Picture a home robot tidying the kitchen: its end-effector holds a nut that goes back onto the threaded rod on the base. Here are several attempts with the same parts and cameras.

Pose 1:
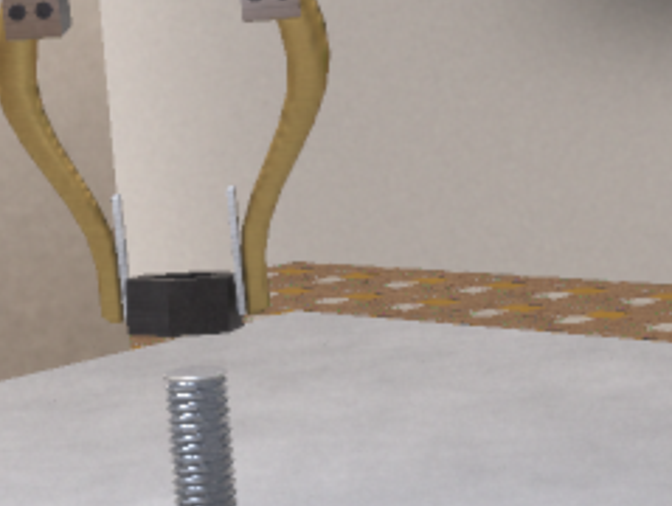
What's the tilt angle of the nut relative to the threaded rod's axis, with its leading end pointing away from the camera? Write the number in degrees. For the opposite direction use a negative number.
-4
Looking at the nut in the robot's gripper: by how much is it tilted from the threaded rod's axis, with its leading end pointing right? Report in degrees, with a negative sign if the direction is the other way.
-2
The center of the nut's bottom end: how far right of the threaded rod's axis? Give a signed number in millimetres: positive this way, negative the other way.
-1.5
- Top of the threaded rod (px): [194, 371]
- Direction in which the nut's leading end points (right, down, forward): [0.05, 1.00, 0.06]

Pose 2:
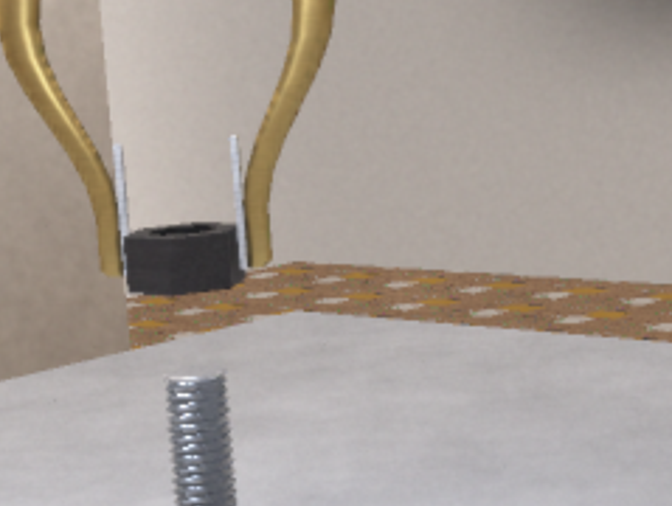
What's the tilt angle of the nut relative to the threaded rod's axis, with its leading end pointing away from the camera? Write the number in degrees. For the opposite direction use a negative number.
0
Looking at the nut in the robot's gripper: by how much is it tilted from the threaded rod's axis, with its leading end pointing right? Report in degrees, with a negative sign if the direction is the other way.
0
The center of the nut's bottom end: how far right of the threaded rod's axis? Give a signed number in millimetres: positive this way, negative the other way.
0.0
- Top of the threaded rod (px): [194, 371]
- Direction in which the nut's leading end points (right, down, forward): [0.08, 0.99, 0.13]

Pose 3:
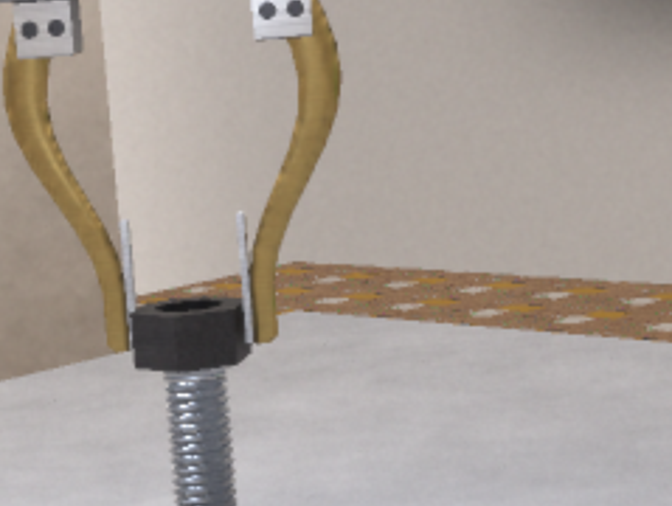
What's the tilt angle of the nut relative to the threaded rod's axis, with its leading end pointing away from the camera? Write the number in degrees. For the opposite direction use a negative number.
0
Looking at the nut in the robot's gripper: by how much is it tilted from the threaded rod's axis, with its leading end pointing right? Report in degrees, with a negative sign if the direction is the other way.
0
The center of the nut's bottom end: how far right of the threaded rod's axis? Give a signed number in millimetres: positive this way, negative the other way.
0.0
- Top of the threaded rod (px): [194, 371]
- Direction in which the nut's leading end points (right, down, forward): [0.09, 0.99, 0.13]

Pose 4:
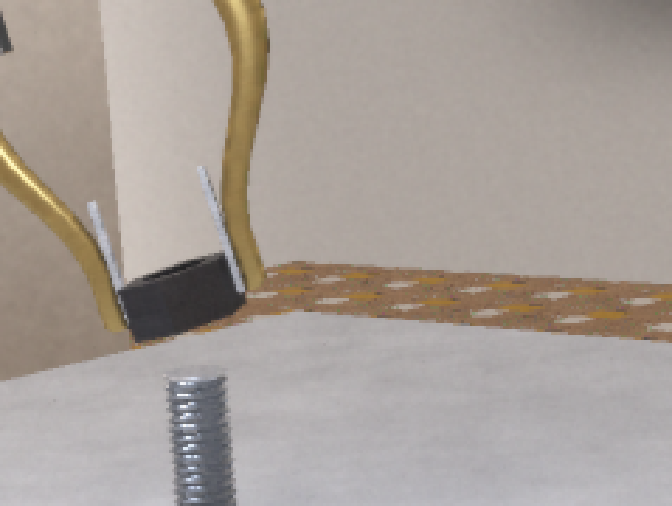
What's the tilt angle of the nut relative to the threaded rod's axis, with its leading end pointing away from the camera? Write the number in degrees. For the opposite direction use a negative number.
-3
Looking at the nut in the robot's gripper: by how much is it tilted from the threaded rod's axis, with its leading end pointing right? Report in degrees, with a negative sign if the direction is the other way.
14
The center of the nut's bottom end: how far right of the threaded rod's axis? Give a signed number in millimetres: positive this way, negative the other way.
0.4
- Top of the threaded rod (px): [194, 371]
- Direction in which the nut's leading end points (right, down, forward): [0.32, 0.94, 0.09]

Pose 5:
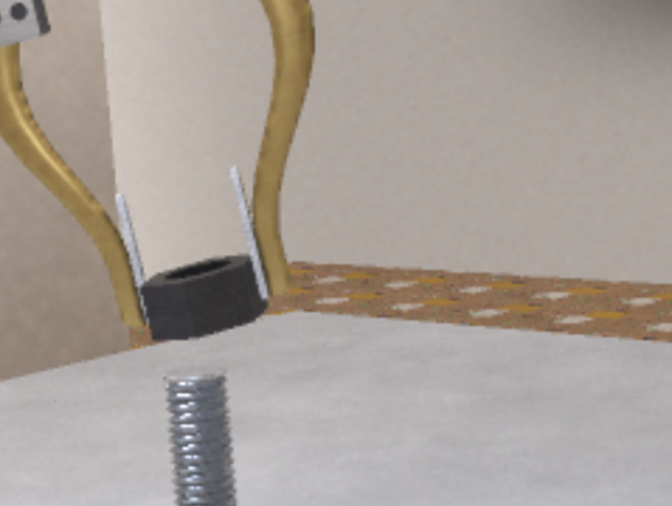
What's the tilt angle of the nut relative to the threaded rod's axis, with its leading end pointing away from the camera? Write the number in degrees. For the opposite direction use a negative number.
0
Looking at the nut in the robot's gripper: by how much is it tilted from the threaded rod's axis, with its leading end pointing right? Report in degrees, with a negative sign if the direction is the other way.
9
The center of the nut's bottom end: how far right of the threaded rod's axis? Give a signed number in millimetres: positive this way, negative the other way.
6.2
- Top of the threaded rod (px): [194, 371]
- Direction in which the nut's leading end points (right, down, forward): [0.24, 0.96, 0.13]

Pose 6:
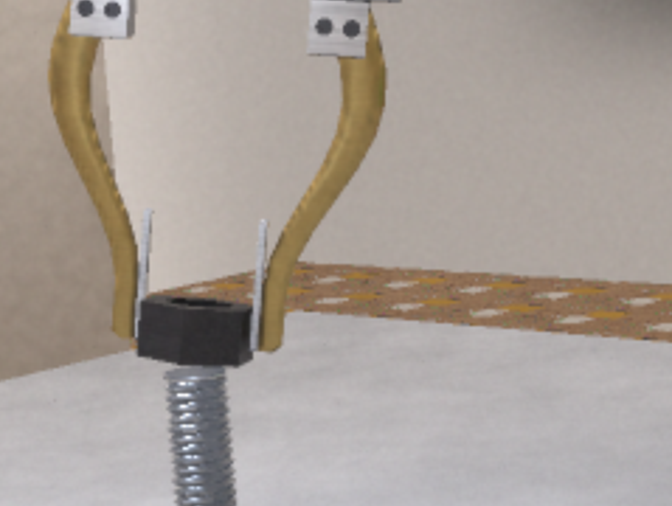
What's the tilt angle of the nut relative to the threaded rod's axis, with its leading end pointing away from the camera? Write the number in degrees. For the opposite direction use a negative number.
-3
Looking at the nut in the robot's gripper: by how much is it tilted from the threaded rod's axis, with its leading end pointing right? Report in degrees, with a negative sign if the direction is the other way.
-10
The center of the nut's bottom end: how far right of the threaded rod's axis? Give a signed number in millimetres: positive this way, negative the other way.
0.3
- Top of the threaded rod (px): [194, 371]
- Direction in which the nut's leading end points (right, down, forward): [-0.08, 0.99, 0.09]

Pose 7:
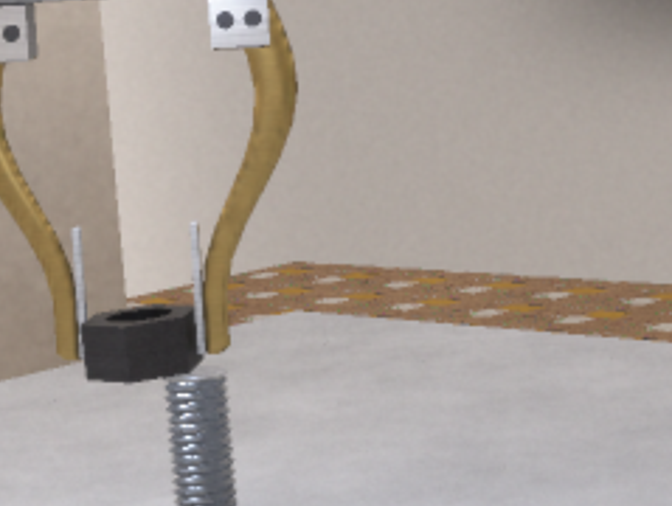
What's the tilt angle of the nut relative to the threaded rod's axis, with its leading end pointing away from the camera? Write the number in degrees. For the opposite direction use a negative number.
0
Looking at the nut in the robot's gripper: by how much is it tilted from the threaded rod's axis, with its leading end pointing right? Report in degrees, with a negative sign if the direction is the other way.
2
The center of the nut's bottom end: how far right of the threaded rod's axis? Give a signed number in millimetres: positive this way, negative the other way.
-14.6
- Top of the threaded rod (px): [194, 371]
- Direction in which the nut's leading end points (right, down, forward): [0.12, 0.98, 0.14]

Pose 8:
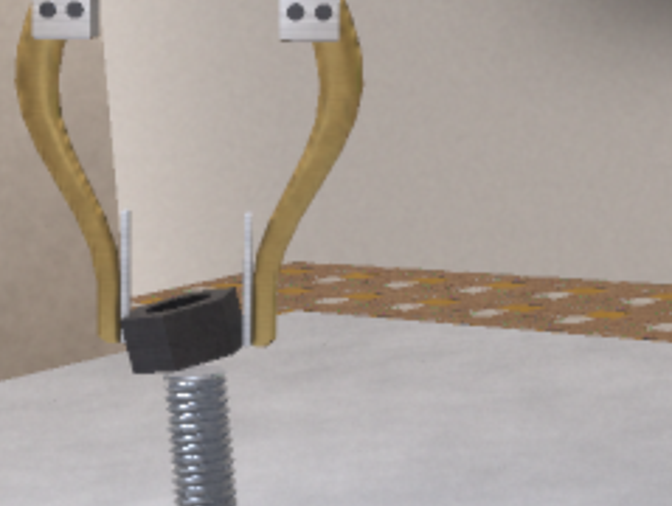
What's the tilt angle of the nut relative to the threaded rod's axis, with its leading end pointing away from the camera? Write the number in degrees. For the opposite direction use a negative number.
-1
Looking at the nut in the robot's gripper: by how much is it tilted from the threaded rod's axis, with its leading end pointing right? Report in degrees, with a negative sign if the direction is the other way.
9
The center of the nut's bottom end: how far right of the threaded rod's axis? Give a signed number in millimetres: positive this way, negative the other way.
-0.6
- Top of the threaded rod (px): [194, 371]
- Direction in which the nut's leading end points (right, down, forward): [0.24, 0.96, 0.12]
